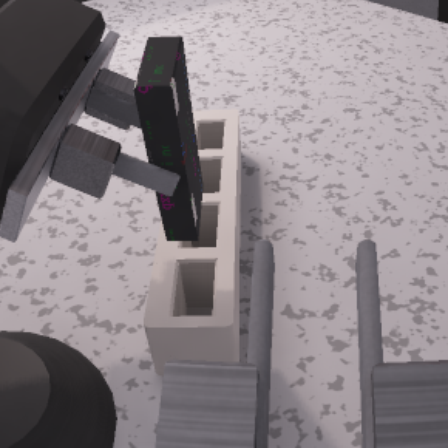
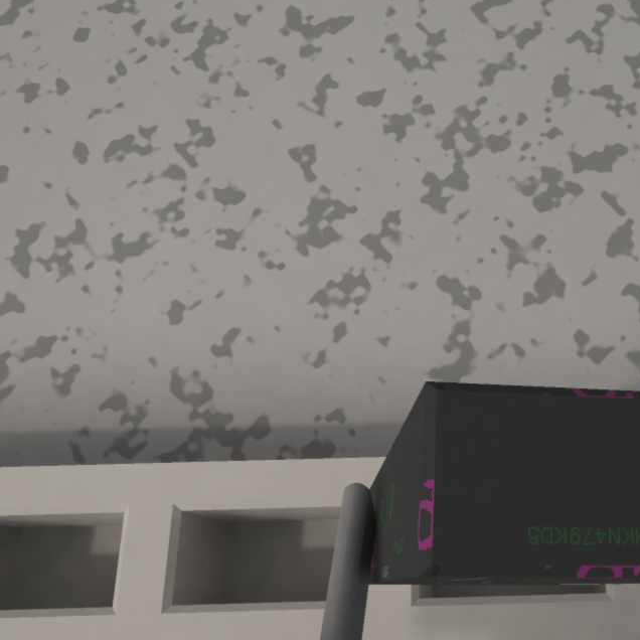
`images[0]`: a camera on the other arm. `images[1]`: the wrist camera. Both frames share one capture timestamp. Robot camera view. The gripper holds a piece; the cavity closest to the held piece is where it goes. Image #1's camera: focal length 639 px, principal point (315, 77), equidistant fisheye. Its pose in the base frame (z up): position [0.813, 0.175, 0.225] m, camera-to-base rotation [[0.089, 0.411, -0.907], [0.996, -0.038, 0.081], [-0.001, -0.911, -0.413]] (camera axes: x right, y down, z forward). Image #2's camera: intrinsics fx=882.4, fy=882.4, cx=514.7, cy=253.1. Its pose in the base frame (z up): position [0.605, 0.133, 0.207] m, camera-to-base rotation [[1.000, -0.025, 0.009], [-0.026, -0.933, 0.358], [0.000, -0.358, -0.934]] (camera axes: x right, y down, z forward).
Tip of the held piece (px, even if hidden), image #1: (185, 213)
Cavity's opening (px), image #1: (194, 286)
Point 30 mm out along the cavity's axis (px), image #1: (186, 233)
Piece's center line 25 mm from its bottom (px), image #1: (177, 170)
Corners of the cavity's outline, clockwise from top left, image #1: (178, 261), (215, 260), (212, 313), (172, 314)
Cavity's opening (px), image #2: (511, 547)
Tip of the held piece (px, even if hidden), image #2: (468, 539)
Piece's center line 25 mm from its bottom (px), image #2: (500, 528)
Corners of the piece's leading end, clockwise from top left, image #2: (372, 497), (562, 501), (563, 579), (367, 579)
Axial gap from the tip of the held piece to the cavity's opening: 35.6 mm
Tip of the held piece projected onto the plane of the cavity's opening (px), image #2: (478, 549)
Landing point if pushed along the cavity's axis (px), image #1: (194, 276)
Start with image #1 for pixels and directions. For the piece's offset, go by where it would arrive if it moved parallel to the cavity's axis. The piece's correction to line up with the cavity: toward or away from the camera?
Toward
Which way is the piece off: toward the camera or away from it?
Away from the camera, 6.3 mm.
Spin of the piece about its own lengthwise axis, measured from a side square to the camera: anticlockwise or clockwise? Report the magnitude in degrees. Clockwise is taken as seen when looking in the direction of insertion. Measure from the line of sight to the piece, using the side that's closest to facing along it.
12.9 deg clockwise
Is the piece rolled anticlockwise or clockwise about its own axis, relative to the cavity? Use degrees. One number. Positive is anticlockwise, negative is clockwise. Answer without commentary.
-1.5
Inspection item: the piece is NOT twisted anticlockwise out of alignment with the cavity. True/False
True
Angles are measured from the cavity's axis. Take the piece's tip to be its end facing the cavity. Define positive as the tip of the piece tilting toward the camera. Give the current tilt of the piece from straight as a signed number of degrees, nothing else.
-11.7
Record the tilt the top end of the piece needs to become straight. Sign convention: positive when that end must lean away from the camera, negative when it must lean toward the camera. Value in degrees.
11.7°
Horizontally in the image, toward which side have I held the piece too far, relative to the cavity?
The right.
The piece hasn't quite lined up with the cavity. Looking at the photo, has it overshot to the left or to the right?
It has overshot to the right.
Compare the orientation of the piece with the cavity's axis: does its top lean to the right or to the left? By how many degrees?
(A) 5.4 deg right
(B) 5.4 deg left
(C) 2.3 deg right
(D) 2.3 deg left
D
